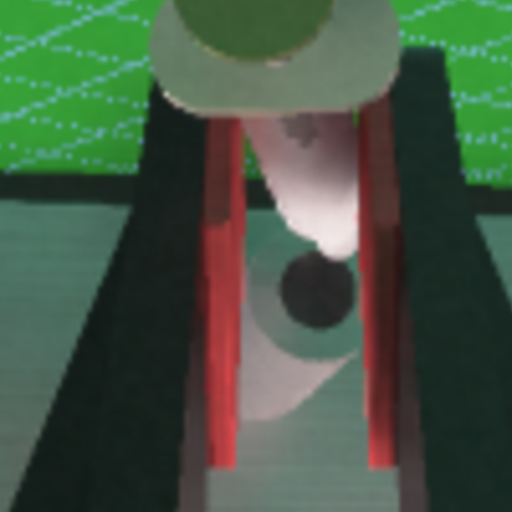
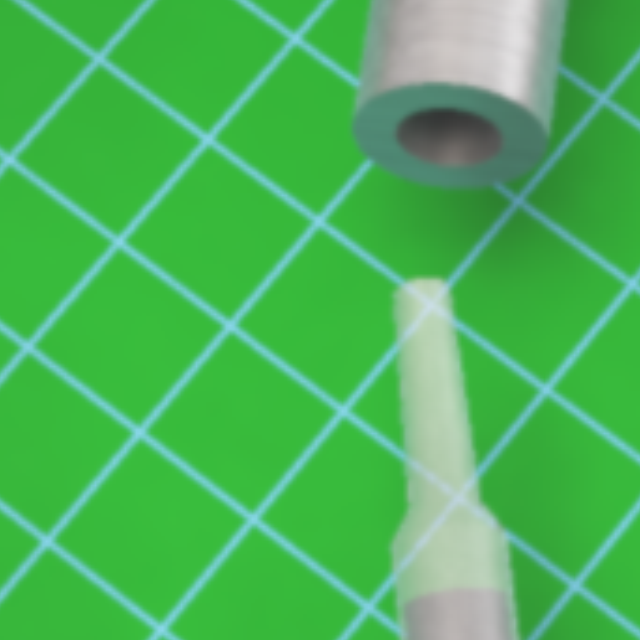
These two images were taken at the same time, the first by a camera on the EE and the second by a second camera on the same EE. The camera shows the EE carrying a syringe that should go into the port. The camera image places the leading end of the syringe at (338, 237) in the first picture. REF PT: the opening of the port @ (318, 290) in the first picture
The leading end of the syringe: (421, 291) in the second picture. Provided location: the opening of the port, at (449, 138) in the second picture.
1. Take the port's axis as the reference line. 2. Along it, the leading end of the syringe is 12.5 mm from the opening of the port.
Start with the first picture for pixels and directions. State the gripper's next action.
Tilt the syringe's tail end 13° right, pivoting on its tip. Shift the syringe 3.5 mm toward the bottom of the picture. Then push it straight in.
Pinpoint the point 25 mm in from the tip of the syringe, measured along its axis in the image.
(322, 188)
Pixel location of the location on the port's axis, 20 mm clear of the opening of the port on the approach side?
(347, 255)
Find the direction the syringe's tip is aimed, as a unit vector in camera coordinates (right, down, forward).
[0.09, 0.36, 0.93]
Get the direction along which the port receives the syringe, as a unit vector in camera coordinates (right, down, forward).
[-0.14, 0.37, 0.92]
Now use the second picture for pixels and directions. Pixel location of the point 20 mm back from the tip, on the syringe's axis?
(445, 511)
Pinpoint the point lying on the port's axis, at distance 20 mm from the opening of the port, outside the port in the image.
(417, 356)
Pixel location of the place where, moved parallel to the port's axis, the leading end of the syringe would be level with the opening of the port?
(440, 158)
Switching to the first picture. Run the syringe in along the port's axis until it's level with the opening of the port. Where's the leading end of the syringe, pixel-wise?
(320, 260)
